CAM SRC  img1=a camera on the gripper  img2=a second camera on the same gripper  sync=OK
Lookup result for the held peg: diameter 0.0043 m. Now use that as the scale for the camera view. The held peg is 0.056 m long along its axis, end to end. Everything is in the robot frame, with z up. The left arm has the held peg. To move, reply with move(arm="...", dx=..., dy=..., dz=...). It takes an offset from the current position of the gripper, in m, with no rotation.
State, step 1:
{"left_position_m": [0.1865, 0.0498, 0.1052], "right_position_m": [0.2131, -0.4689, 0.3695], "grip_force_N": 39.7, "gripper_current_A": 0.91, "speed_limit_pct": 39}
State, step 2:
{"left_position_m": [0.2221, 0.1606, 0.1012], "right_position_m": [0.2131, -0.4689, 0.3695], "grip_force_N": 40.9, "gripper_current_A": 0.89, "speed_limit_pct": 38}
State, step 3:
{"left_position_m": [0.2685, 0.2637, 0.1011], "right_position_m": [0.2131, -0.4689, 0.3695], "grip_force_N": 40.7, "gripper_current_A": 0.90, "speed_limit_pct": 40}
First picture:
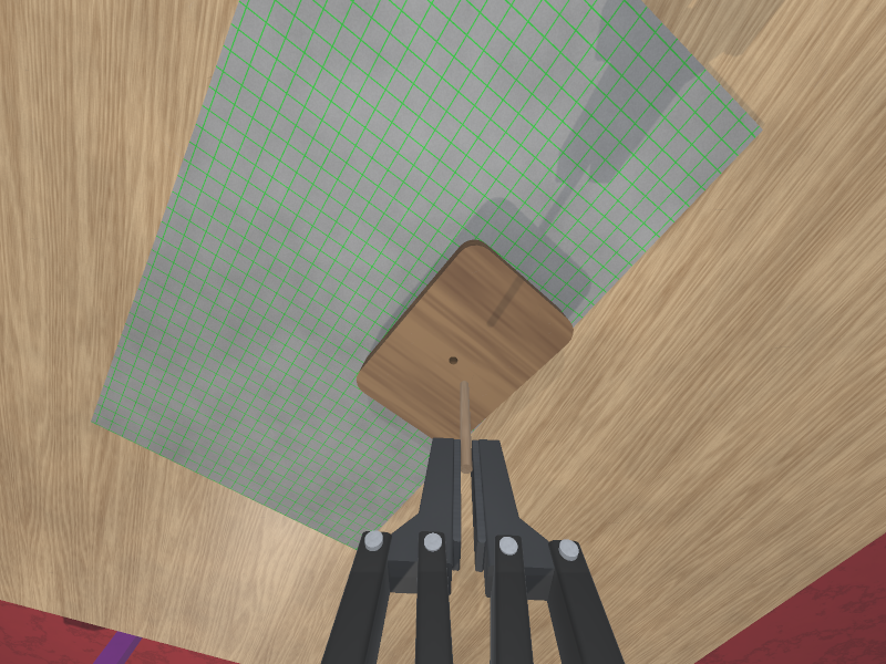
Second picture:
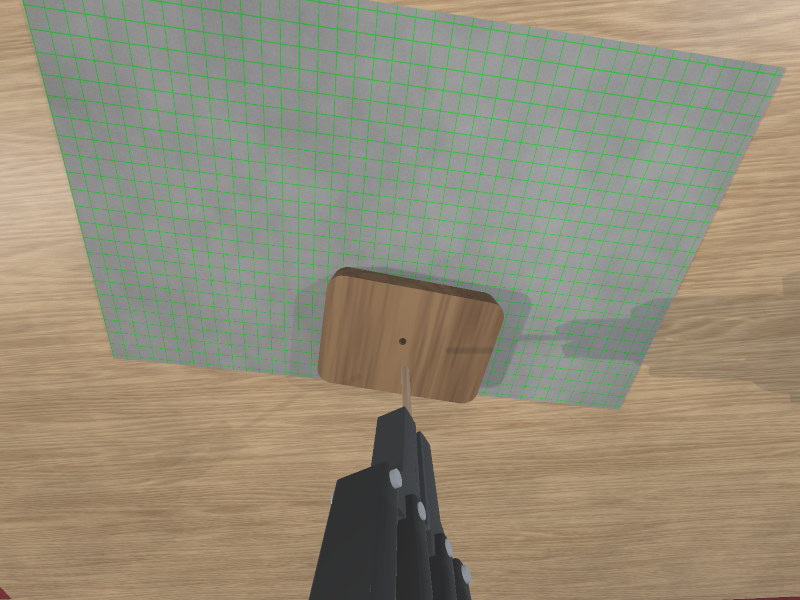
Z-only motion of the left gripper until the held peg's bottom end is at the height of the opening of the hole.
move(arm="left", dx=0.0000, dy=0.0000, dz=-0.0213)
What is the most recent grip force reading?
40.7 N
